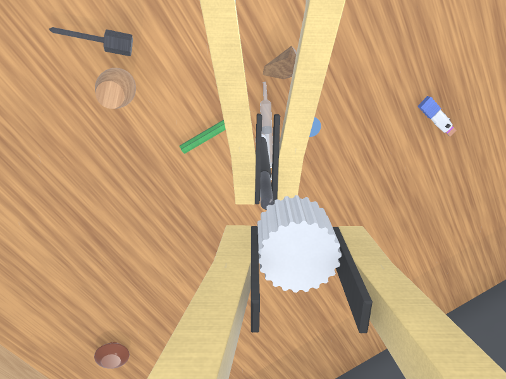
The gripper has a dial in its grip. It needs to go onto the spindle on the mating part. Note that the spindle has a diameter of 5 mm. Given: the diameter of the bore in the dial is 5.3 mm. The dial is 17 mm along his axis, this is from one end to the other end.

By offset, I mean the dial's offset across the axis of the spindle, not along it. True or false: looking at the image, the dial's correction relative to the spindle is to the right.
False
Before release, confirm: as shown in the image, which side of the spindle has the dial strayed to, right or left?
Right
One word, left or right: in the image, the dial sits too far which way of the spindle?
right
